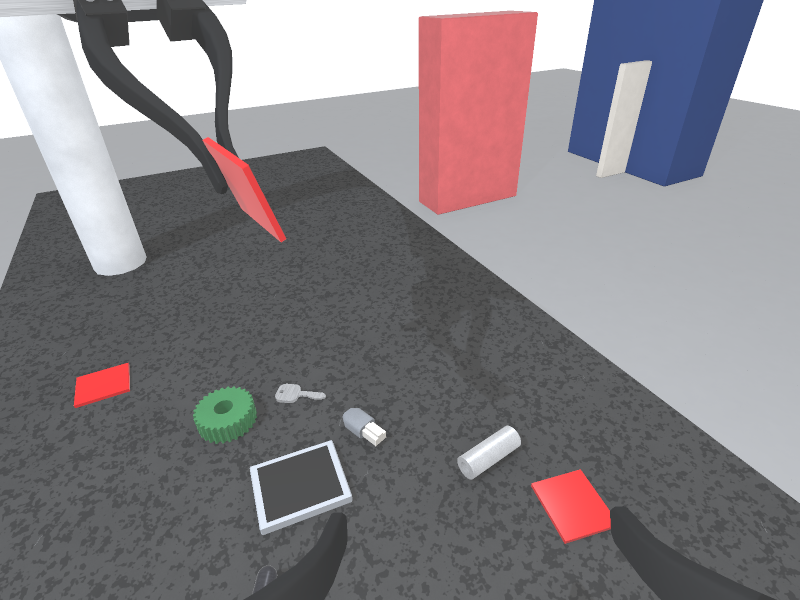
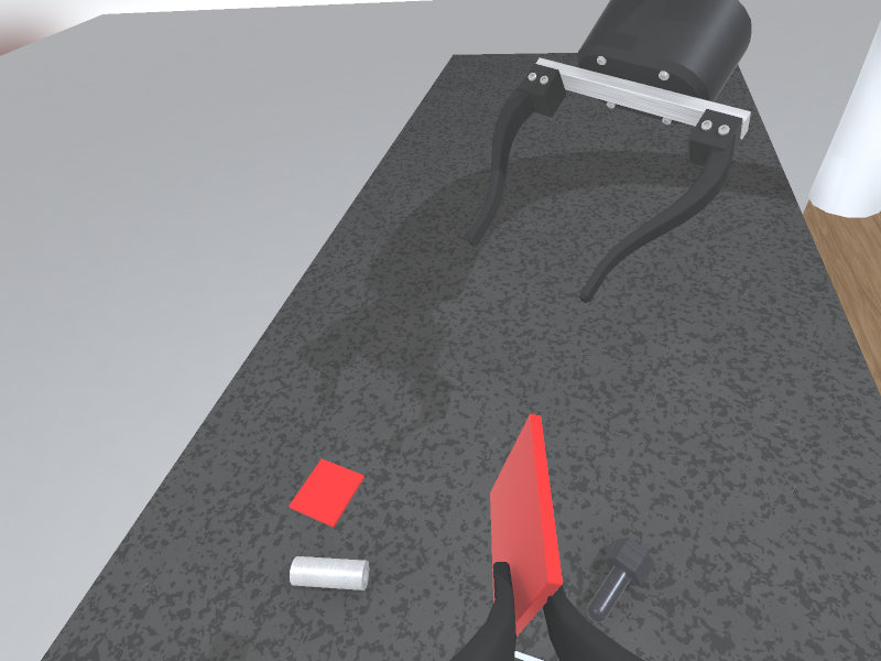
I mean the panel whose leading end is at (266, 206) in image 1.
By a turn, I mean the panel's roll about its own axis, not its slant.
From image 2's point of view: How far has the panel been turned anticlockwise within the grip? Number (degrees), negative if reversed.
-17
